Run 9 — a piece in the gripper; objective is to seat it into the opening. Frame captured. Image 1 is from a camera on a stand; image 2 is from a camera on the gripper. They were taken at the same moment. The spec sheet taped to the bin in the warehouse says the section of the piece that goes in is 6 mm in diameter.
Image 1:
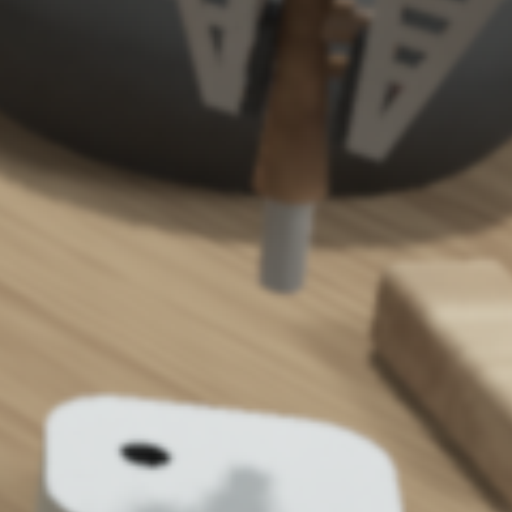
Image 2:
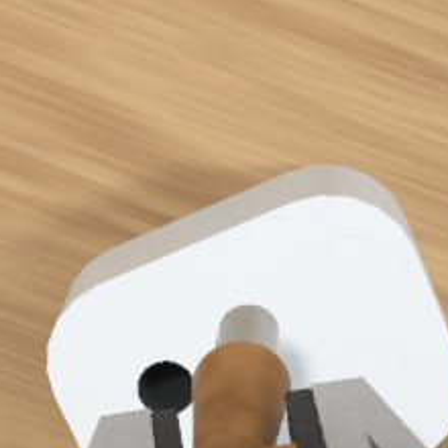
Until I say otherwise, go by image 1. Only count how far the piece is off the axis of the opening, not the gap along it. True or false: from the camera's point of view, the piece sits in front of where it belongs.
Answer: False
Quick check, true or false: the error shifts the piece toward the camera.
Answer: False
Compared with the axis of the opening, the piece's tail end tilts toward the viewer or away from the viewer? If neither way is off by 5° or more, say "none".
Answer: none
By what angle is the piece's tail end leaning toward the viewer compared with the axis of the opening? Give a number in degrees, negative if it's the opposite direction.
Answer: +3.5
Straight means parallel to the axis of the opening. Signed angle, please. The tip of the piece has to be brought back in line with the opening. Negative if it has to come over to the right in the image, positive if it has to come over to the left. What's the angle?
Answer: 3.3°
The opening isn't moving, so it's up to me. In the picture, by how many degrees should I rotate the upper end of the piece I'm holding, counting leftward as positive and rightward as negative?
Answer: -3.3°
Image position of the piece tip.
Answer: [280, 283]
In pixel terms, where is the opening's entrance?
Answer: [145, 454]
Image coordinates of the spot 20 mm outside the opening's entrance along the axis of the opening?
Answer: [167, 310]
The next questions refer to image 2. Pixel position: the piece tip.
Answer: [248, 331]
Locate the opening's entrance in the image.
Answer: [166, 388]
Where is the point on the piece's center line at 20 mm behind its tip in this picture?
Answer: [237, 417]
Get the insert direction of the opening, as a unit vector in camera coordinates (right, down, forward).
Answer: [0.16, -0.39, 0.90]
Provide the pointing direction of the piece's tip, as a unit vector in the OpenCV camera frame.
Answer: [0.20, -0.46, 0.87]
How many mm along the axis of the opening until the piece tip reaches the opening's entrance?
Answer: 21.3 mm
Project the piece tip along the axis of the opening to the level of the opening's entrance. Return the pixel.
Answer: [251, 271]
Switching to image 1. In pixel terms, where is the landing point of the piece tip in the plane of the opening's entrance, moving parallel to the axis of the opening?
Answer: [256, 434]
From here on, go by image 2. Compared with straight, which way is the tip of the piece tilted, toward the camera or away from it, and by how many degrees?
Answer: Toward the camera, 4.5°
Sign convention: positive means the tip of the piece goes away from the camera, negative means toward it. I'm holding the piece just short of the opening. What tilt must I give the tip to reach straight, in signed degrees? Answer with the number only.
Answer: 4.5
